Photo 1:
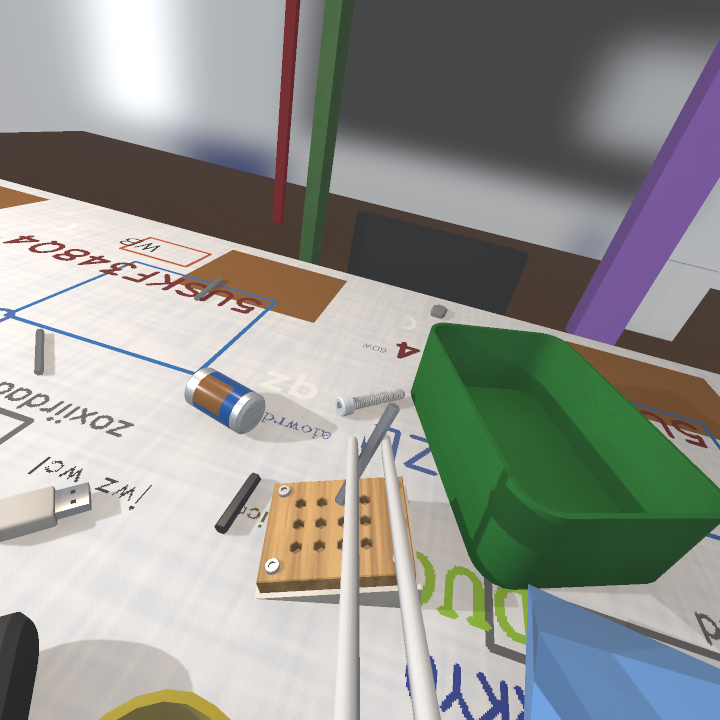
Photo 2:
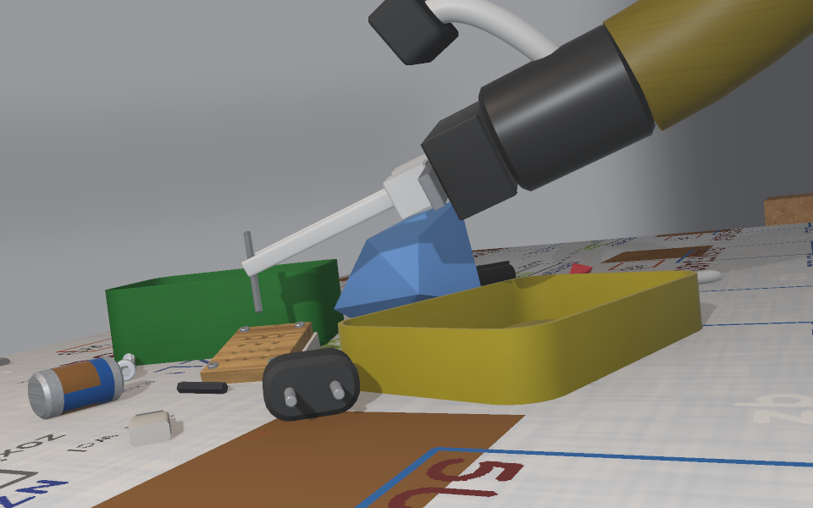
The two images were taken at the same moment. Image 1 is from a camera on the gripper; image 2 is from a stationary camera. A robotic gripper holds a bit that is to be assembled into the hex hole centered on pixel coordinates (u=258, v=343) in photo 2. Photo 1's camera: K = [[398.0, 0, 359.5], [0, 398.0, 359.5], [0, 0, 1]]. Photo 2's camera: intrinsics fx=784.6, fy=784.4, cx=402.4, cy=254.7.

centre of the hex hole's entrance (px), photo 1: [343, 521]
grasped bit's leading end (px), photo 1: [339, 501]
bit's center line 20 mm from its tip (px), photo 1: [361, 464]
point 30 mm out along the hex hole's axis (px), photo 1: [337, 474]
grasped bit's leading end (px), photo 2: [259, 312]
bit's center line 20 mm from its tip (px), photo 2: [253, 277]
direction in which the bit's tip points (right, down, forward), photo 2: [0.19, 0.96, -0.22]
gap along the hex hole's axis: 19.1 mm
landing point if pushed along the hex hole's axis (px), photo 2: [265, 342]
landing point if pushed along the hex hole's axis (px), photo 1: [343, 530]
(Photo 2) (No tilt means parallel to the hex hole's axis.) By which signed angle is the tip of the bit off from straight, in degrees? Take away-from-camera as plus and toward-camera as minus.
-29°
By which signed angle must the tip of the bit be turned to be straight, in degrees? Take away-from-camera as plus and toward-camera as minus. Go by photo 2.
+29°
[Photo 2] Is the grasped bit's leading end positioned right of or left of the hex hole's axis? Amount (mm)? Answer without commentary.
3.9 mm right
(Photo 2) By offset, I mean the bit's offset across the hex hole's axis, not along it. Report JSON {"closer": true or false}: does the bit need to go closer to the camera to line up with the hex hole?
{"closer": false}
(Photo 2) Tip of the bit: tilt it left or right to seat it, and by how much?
Right by 4°
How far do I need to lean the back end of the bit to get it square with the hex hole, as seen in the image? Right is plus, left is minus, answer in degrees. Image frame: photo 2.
-4°
